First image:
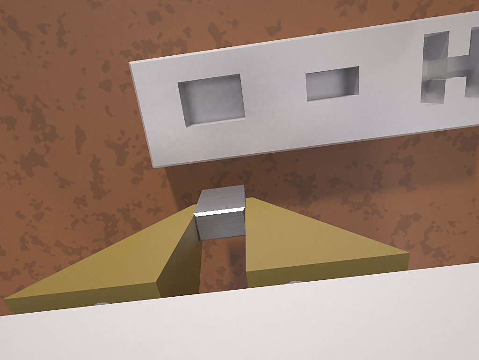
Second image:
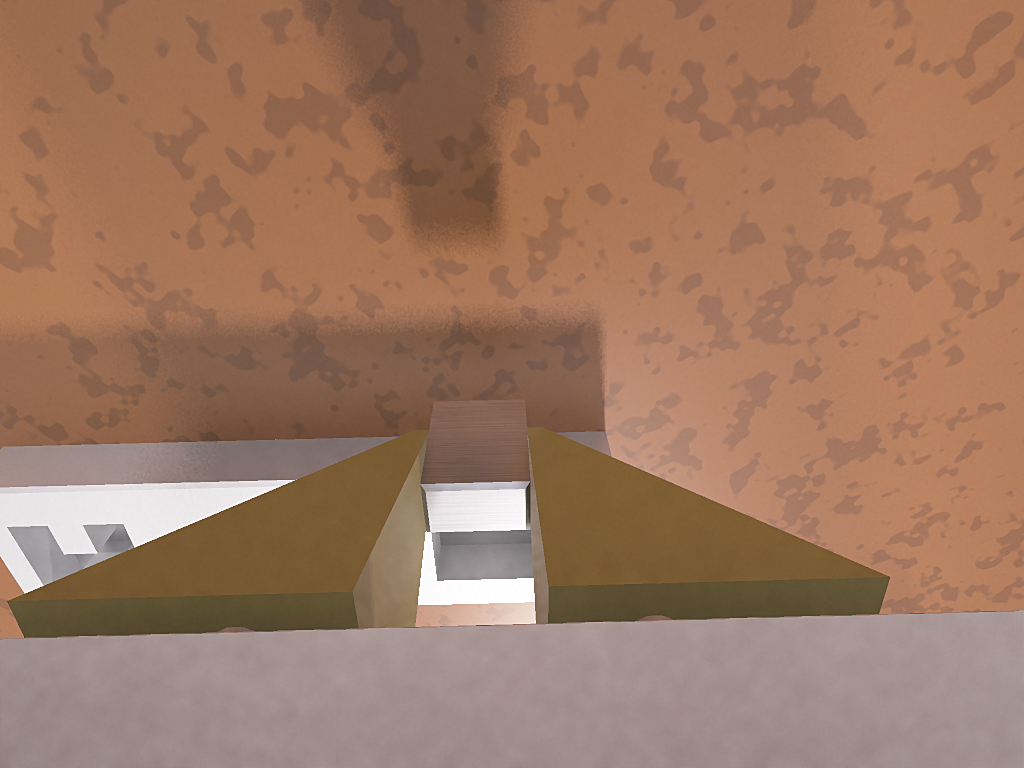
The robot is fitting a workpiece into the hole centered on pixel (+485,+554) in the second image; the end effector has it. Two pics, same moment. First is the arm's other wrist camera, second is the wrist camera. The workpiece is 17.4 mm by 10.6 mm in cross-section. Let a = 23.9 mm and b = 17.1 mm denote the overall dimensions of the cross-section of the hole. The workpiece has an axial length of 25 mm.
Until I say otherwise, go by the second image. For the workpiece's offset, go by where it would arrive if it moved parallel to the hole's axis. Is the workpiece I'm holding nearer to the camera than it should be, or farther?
It's nearer than it should be.
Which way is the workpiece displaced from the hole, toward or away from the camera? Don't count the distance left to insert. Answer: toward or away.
toward
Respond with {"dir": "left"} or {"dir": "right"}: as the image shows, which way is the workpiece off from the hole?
{"dir": "left"}
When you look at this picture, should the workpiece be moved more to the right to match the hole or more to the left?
right
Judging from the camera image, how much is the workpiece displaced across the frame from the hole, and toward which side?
2 mm toward the left
